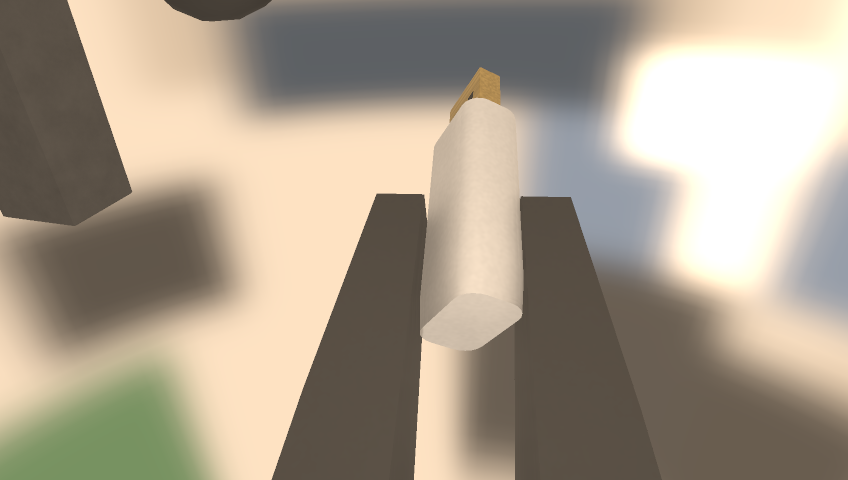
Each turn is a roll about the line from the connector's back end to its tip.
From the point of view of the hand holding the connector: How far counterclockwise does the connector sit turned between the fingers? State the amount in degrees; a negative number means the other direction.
-29
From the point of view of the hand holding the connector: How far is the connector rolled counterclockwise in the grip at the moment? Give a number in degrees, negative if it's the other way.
-29
